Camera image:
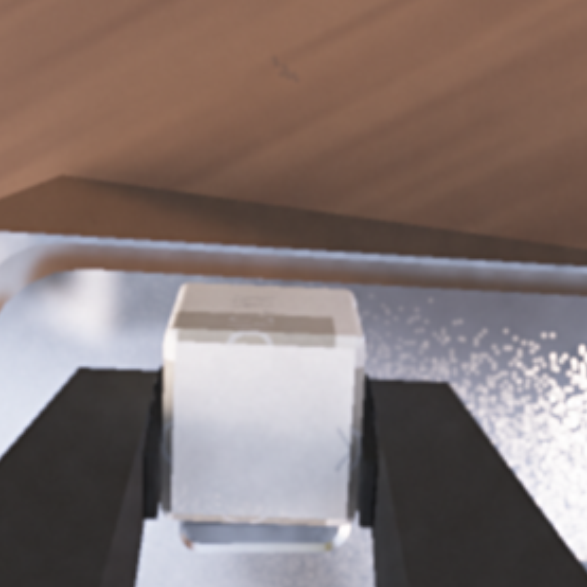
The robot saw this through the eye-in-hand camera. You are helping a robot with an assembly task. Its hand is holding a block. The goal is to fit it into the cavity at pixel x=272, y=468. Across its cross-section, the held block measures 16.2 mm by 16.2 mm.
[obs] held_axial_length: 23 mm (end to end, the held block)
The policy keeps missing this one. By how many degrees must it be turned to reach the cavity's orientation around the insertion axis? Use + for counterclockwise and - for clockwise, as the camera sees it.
-4°
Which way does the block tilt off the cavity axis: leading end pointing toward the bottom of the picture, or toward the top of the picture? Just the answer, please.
Down
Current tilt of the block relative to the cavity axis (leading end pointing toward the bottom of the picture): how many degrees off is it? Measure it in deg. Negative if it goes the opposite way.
3
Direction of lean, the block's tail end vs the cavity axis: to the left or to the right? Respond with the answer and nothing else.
Left
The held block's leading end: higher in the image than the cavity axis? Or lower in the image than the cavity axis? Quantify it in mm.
Higher, 18.2 mm
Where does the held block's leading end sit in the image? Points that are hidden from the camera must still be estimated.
(264, 368)
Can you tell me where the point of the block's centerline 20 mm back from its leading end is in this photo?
(262, 424)
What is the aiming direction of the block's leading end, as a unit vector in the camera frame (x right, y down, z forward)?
[-0.03, -0.27, 0.96]
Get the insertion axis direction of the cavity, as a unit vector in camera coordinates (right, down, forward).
[-0.31, -0.31, 0.90]
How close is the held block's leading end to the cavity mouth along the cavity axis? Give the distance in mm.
21.0 mm
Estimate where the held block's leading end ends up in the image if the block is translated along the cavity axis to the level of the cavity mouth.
(210, 315)
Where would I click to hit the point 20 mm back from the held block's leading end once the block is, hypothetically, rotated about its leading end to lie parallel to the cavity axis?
(329, 433)
